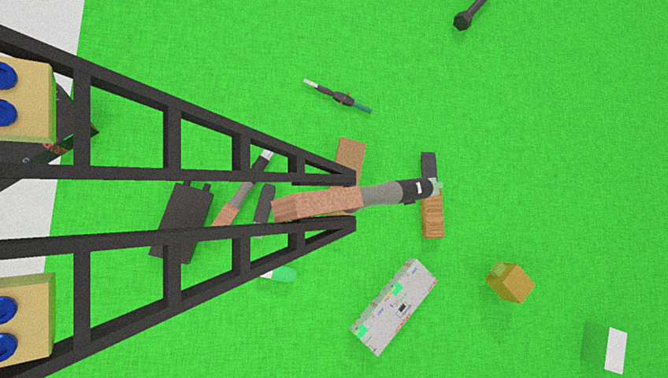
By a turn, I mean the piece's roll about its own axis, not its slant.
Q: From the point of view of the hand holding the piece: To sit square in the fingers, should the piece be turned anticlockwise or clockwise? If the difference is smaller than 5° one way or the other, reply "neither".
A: Clockwise
